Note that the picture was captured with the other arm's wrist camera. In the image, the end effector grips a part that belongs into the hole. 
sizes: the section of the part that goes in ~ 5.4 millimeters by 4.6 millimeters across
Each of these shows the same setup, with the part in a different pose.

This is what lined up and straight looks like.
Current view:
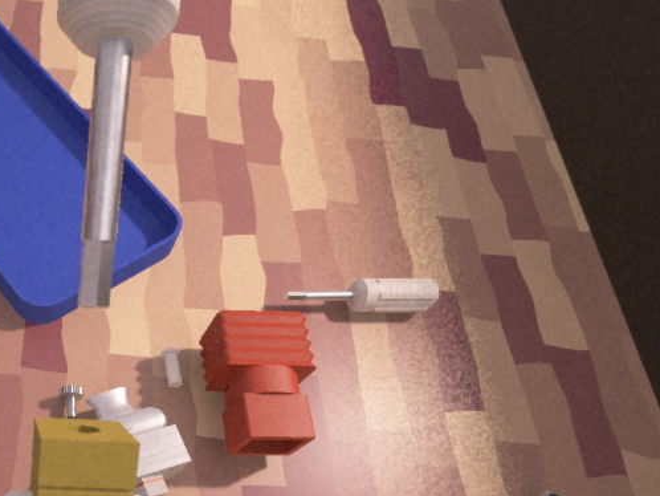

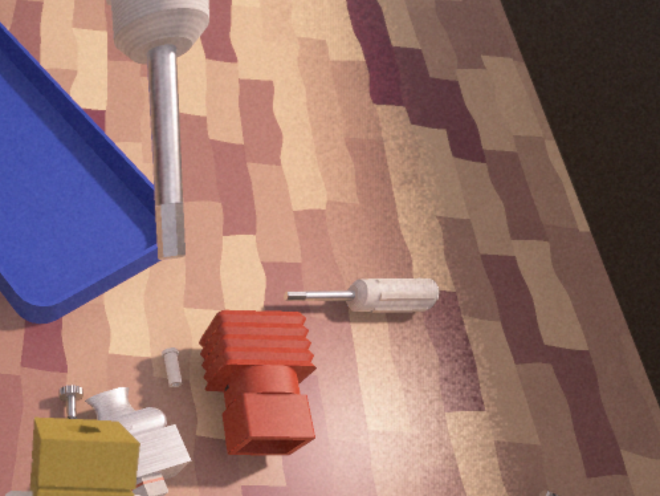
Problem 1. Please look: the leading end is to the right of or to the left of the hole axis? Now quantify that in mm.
right, 12.7 mm

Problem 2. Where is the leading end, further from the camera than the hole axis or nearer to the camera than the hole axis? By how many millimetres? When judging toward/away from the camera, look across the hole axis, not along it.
further, 28.6 mm
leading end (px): (171, 258)

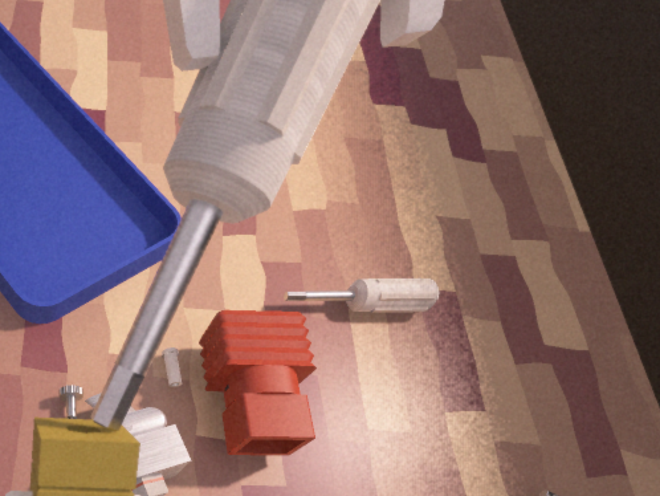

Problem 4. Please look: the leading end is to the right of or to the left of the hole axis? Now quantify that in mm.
right, 3.3 mm

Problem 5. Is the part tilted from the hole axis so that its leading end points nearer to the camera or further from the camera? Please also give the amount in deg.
nearer, 3°
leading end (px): (103, 425)

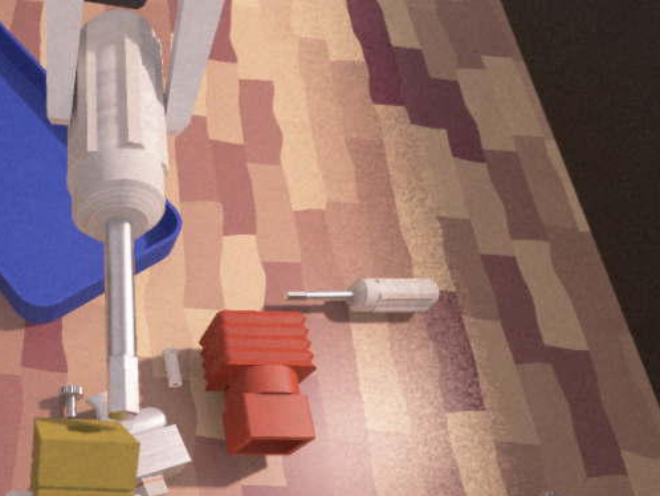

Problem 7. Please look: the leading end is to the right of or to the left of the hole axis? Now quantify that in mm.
right, 6.3 mm

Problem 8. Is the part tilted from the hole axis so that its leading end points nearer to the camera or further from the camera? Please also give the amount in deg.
nearer, 29°

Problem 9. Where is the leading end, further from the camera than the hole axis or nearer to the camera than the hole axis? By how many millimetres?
further, 1.0 mm
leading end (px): (123, 417)

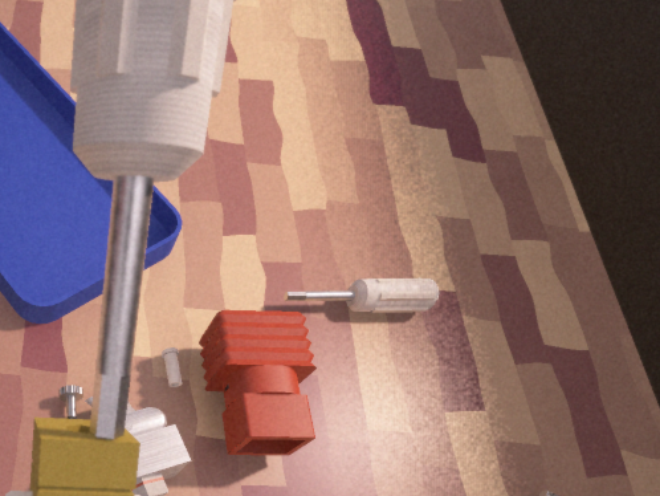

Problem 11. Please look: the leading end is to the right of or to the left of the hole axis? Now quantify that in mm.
right, 3.8 mm

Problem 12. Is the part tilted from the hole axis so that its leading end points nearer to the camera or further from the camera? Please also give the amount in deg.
further, 6°

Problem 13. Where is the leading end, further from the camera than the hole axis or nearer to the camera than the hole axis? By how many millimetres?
nearer, 4.6 mm
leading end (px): (106, 434)

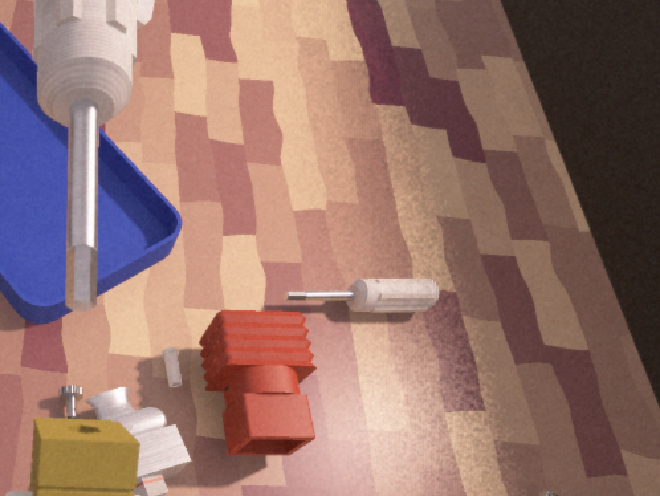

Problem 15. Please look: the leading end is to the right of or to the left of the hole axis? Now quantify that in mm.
left, 2.0 mm

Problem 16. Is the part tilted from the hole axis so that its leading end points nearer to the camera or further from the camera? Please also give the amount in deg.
nearer, 20°

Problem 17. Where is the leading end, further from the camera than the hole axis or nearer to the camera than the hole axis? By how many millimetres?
further, 7.6 mm
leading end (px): (81, 307)

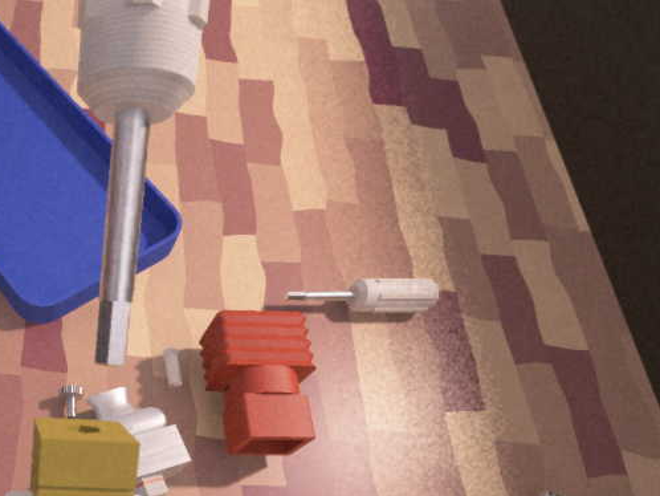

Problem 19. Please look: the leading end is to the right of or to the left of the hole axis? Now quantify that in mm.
right, 3.5 mm

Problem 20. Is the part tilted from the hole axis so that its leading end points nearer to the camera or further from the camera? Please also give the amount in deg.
0°

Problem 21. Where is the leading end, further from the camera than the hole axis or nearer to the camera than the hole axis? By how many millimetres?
further, 0.8 mm
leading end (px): (110, 365)
